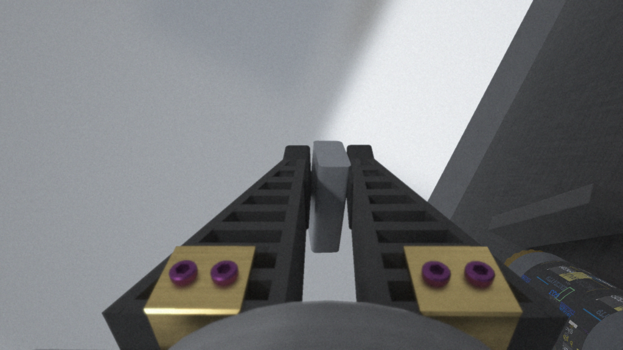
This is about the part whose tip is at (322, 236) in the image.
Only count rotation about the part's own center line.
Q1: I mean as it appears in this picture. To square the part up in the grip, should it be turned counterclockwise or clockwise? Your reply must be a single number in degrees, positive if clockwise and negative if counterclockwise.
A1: 8
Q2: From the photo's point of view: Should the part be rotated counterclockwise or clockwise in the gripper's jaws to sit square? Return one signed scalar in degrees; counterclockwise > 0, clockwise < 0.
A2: -8
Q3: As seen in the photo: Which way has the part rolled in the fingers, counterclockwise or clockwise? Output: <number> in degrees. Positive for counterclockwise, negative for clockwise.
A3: 8
